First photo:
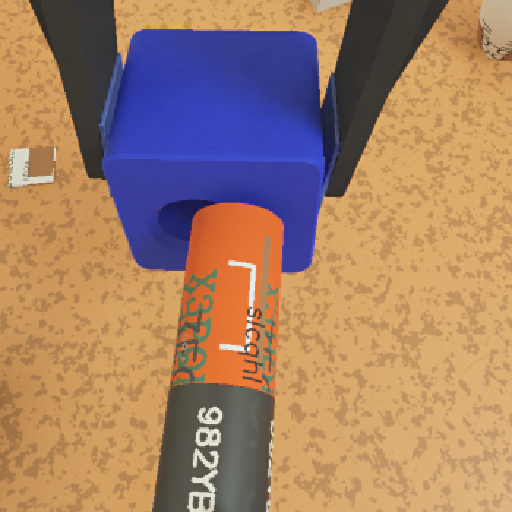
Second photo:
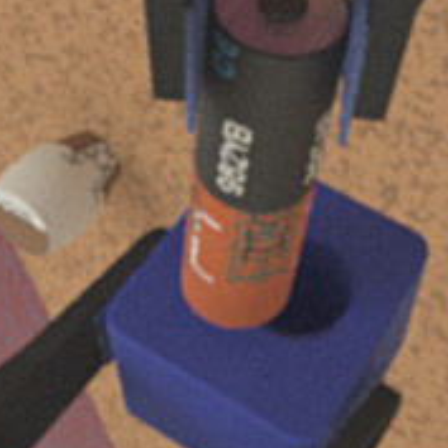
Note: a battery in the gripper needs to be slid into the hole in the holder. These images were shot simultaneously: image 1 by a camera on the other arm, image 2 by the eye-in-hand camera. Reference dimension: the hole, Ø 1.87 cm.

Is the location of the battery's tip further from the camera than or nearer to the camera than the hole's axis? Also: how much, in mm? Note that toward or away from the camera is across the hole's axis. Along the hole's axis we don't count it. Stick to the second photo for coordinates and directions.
Nearer, 2 mm
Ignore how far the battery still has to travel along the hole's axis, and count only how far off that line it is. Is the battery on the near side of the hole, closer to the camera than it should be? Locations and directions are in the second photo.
Yes
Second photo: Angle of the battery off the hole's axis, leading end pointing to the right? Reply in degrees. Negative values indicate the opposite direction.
-5
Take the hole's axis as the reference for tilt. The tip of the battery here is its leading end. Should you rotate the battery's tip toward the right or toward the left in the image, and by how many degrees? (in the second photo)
Toward the right, 5°
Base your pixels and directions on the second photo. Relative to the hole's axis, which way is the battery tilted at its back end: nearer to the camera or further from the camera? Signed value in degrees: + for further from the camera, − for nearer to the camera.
+3
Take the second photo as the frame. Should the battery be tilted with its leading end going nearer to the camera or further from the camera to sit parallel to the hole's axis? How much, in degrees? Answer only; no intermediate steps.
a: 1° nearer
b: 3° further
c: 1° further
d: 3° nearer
b
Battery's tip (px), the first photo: (238, 223)
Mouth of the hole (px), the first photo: (200, 229)
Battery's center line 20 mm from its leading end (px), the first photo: (228, 320)
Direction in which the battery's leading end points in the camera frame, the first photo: [0.07, -0.84, 0.54]
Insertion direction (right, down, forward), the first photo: [0.02, -0.79, 0.61]
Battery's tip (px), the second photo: (236, 280)
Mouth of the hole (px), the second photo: (300, 279)
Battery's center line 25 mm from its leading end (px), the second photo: (250, 194)
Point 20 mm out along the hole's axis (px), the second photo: (306, 218)
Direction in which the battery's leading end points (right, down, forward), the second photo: [-0.15, 0.67, 0.73]
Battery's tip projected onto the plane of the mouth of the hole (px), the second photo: (236, 288)
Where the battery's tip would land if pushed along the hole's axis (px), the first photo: (238, 211)
